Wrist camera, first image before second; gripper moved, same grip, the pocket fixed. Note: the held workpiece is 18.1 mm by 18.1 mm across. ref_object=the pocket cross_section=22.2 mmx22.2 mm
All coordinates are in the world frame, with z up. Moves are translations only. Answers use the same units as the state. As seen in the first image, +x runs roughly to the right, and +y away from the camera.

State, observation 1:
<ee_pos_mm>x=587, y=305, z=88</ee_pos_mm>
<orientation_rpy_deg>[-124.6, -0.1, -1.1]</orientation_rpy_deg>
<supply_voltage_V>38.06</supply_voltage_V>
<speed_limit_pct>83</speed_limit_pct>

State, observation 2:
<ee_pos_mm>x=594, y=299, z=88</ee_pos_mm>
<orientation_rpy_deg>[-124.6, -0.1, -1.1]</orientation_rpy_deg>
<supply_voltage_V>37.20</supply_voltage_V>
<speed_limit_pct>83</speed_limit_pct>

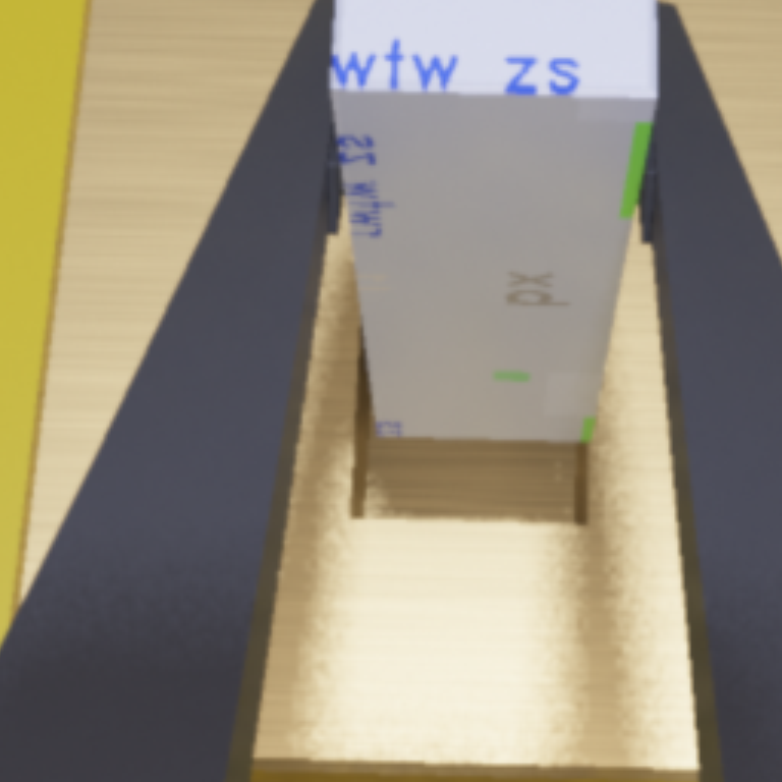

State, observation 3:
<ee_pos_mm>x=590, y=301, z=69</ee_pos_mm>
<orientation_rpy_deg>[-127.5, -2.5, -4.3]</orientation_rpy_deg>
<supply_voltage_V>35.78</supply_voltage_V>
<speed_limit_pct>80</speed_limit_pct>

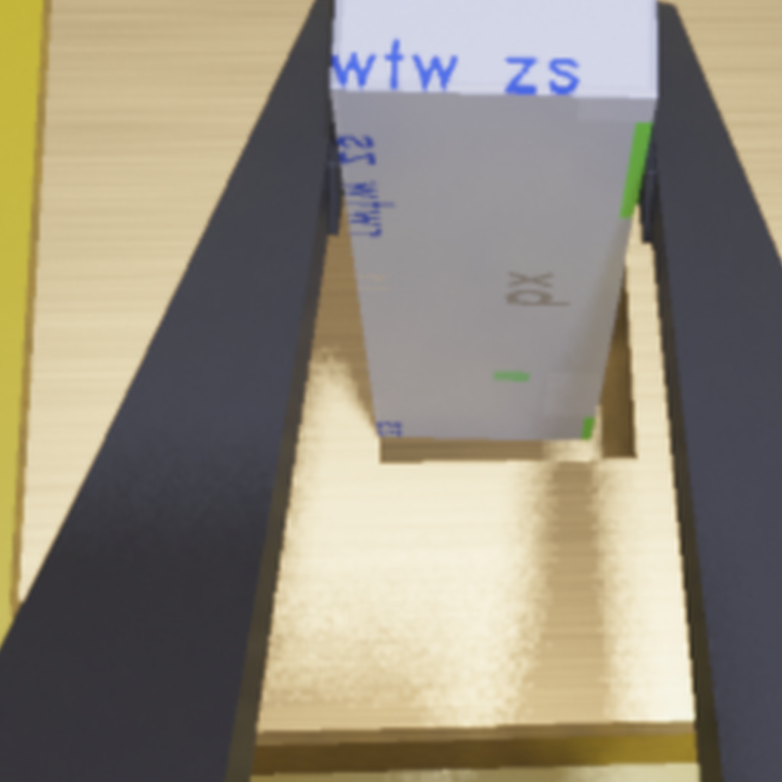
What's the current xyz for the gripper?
x=590, y=301, z=69
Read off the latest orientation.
[-127.5, -2.5, -4.3]
